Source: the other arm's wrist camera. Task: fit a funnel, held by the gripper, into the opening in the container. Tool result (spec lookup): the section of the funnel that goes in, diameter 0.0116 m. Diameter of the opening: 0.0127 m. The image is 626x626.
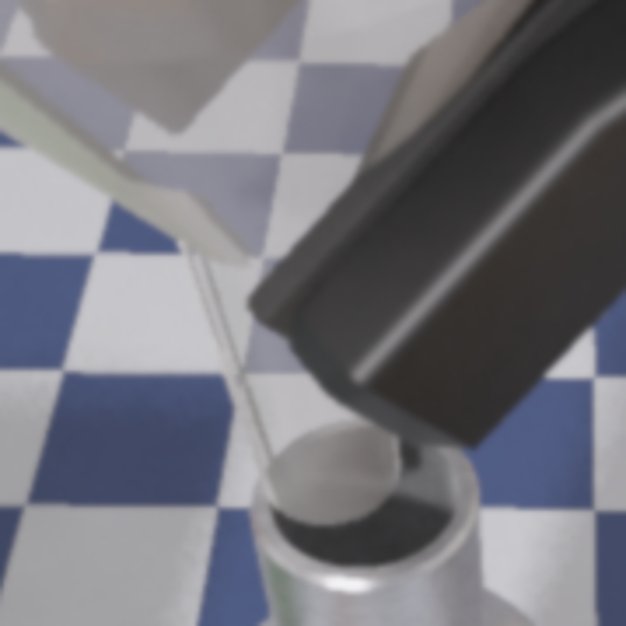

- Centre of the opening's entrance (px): [365, 495]
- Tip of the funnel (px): [331, 470]
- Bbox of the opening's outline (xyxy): [270, 427, 459, 568]
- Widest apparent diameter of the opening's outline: 190 px
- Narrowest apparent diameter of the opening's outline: 140 px
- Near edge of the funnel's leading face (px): [338, 523]
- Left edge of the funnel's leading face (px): [262, 480]
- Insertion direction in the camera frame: [-0.05, 0.65, 0.76]
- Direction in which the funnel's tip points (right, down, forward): [-0.03, 0.61, 0.80]

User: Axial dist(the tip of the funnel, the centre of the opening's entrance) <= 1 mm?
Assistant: Yes
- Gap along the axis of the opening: 0.4 mm
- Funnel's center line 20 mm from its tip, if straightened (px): [296, 244]
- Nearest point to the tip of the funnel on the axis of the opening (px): [364, 491]
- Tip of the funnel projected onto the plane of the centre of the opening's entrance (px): [331, 474]

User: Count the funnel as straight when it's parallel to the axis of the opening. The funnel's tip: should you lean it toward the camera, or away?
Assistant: toward

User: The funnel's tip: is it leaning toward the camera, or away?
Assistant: away

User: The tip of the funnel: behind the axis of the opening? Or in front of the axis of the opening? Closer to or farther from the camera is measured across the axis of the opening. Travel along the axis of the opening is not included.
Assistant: Behind
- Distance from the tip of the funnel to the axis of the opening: 3.0 mm
